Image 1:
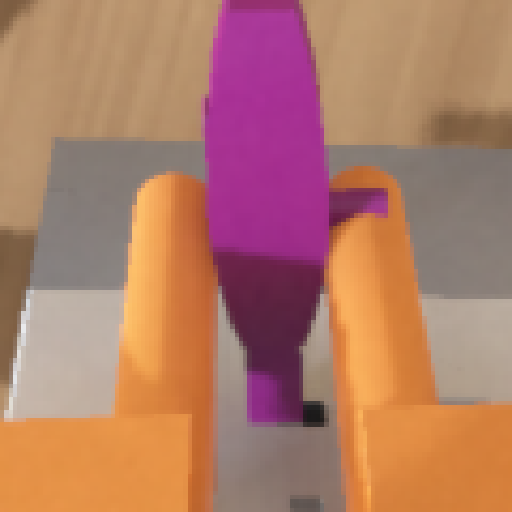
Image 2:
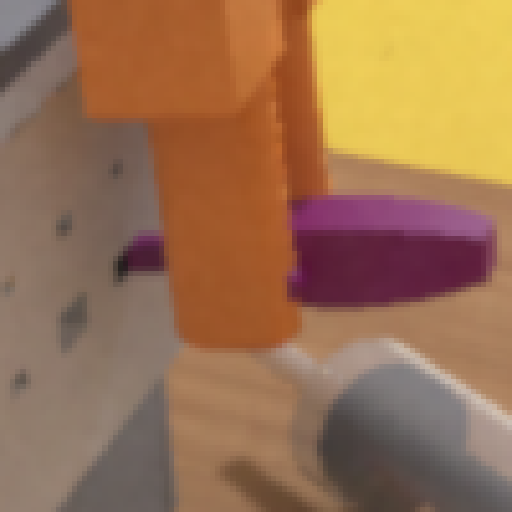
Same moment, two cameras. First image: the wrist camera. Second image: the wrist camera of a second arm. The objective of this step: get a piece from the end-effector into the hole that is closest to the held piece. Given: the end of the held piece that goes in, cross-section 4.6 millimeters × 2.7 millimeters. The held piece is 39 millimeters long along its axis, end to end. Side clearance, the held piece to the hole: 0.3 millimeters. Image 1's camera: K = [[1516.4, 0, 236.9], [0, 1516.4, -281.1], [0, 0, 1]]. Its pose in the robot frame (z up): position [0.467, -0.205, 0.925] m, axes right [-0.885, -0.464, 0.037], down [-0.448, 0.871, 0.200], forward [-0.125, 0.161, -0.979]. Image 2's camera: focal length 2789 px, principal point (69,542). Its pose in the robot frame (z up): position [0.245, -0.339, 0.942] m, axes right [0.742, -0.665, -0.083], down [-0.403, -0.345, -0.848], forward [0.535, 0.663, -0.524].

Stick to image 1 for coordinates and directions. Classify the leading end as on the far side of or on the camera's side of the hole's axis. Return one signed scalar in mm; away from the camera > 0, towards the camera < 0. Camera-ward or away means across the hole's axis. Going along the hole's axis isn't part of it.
-0.7

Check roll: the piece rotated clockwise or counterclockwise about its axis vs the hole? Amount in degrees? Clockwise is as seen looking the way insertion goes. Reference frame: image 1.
Hard to tell from this view: somewhere between 27° clockwise and 2° counterclockwise. A closer look or another angle would help.

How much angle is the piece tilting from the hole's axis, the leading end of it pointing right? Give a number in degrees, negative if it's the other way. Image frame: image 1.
4

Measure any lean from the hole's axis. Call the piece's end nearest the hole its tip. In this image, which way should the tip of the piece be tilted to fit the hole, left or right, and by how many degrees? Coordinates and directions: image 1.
Left, 4 degrees

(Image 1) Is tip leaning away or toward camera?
away

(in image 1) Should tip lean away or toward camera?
toward

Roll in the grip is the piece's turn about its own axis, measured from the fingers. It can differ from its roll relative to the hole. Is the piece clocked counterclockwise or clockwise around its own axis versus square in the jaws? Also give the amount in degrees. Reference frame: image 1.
Can't tell exactly from this view: probably between 23° clockwise and 5° counterclockwise. I'd look again from closer, or from another side.
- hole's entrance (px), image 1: (296,413)
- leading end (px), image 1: (275,412)
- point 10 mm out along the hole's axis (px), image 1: (302,306)
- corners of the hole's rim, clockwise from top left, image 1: (264,400), (324,401), (328,426), (267,425)
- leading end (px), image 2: (133,253)
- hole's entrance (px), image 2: (123,264)
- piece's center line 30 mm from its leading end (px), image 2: (408,250)
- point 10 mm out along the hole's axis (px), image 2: (211,274)
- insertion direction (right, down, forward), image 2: [-0.92, -0.14, 0.37]
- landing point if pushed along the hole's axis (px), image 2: (129,252)
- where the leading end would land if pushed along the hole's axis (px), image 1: (275,417)
